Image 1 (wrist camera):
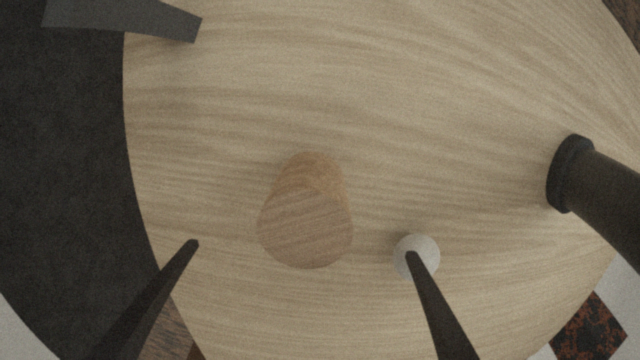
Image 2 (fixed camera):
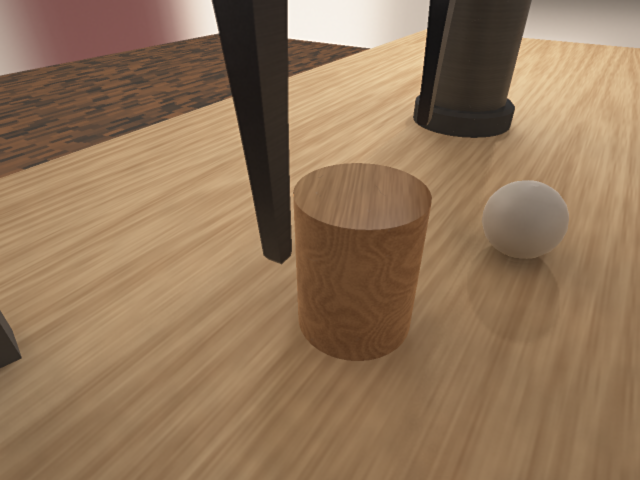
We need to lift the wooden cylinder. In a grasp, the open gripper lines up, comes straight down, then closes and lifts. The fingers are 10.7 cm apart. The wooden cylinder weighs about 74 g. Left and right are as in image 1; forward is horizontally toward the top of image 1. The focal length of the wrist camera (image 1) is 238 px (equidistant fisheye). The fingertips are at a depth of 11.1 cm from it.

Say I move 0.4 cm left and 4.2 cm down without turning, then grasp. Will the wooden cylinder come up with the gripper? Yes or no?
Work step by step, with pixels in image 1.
Open fingertips: (220, 204) and (381, 211)
Their height above the table: 3.1 cm
Way in: clear.
The fingers overlap it by 3.3 cm from their tips.
Width at the pads: 4.9 cm
Once gripped, the pads press on it about 5° from head-on.
Weight: about 74 g
Center of mass: (308, 204), 0.4 cm horizontally from the middle of where it's gripped
The pads can hold that.
Answer: Yes

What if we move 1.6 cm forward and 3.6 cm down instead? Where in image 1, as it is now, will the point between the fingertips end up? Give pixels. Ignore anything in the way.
(303, 190)

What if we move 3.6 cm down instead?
(304, 214)
